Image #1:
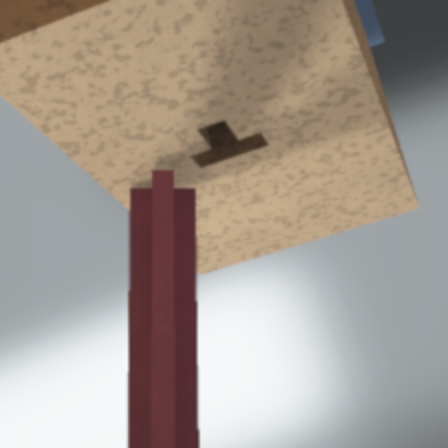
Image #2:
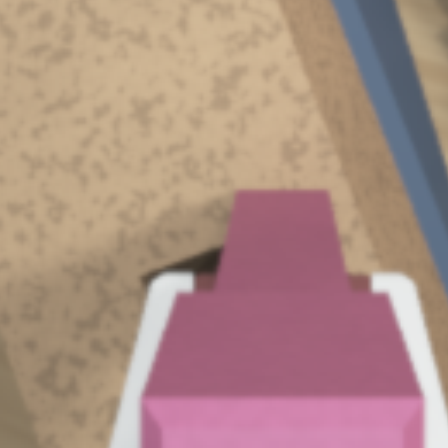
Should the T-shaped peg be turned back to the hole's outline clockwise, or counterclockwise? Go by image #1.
counterclockwise
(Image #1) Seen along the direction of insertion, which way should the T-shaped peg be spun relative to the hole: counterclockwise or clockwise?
It should be spun counterclockwise.
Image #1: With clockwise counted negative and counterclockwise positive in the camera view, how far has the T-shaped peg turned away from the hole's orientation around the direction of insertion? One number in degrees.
-21.5°
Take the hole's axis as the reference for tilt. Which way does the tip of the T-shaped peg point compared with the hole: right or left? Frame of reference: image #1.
Right
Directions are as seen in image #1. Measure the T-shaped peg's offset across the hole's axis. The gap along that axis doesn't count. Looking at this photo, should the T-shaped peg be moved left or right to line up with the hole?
It should be moved right.
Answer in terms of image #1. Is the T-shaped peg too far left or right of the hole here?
left
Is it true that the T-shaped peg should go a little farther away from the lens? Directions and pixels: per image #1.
No
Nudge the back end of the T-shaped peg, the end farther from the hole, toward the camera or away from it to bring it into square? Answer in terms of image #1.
Toward the camera
